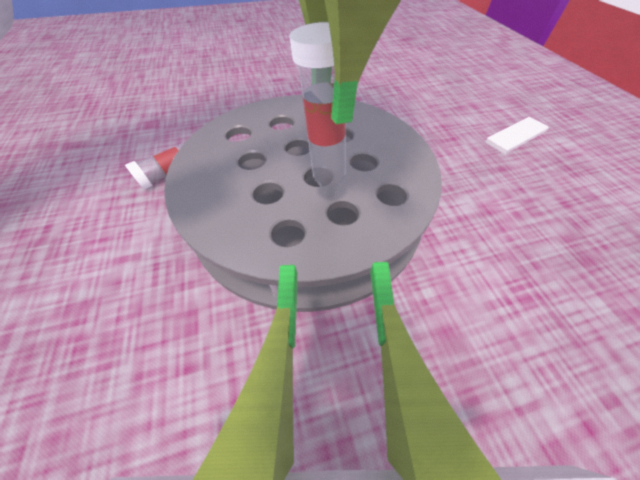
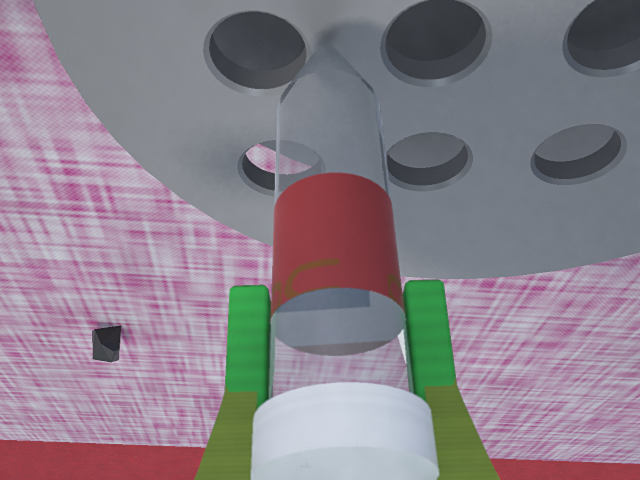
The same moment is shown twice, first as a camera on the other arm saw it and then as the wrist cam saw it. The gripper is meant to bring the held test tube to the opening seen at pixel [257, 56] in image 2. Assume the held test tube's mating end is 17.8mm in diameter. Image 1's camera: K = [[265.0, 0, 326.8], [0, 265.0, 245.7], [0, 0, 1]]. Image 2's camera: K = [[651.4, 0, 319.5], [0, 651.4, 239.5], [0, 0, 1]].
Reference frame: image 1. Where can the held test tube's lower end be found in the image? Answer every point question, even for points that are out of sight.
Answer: (330, 194)

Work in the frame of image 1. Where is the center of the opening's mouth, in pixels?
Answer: (342, 211)

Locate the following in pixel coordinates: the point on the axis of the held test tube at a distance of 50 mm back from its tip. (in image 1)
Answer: (324, 111)

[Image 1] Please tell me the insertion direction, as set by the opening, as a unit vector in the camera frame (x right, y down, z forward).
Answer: [-0.01, 0.56, 0.83]

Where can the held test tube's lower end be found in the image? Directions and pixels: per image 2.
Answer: (326, 54)

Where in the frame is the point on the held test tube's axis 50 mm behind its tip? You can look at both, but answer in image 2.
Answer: (335, 276)

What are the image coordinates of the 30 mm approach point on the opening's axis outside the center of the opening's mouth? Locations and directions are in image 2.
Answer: (245, 177)

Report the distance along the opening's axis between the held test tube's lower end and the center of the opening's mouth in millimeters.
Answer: 2.4 mm

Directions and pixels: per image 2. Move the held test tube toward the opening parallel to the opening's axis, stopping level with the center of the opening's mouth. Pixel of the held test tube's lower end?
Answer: (326, 46)

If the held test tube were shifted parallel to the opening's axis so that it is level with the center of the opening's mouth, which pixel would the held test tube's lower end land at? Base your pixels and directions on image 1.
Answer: (330, 197)

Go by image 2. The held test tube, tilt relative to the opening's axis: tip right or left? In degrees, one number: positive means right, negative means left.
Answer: -2

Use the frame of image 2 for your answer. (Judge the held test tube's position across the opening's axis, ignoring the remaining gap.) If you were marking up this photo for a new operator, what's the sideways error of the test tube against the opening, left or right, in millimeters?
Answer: Right, 12.9 mm

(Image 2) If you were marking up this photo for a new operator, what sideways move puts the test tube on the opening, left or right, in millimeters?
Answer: Left, 12.9 mm

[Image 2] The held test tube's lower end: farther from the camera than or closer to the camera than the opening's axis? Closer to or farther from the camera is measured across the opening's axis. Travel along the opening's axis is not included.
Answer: Closer

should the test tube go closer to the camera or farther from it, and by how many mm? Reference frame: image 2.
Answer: farther from the camera, 3.6 mm

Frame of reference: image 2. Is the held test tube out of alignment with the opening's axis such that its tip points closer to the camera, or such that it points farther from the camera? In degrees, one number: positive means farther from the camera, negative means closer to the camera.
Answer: 4

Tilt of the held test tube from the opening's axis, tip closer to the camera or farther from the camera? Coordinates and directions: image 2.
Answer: Farther

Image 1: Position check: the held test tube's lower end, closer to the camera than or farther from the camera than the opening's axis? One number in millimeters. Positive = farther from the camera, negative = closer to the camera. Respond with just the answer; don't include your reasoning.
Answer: 11.0

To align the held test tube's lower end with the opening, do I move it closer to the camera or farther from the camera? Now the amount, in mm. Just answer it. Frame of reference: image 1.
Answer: Closer, 11.0 mm

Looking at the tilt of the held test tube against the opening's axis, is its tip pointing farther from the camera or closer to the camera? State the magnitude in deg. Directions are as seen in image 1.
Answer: 0°

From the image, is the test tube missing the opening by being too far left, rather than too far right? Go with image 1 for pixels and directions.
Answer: Yes

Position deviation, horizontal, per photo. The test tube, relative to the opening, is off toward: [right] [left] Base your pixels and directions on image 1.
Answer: Left
